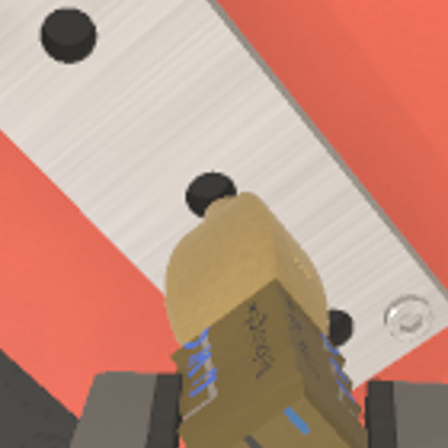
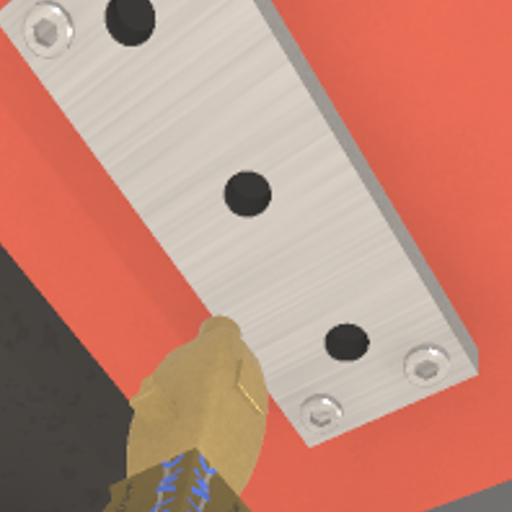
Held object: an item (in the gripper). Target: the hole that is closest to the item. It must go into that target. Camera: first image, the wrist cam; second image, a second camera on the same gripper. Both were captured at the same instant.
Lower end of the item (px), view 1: [227, 219]
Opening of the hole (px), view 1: [211, 195]
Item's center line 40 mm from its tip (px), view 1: [269, 407]
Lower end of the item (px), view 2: [220, 332]
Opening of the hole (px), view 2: [247, 194]
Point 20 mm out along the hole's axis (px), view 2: [224, 261]
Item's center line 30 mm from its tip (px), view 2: [182, 490]
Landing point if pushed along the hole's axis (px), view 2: [246, 251]
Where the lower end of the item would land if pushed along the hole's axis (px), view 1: [207, 133]

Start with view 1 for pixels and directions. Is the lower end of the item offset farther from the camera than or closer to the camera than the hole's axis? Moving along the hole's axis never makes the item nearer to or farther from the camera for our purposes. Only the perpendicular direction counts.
Closer

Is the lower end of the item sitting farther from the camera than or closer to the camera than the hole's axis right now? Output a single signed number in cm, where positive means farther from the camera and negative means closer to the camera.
-0.8

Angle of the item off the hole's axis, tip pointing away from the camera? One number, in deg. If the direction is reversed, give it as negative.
5

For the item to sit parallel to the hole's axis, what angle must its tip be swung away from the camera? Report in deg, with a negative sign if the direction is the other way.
-5
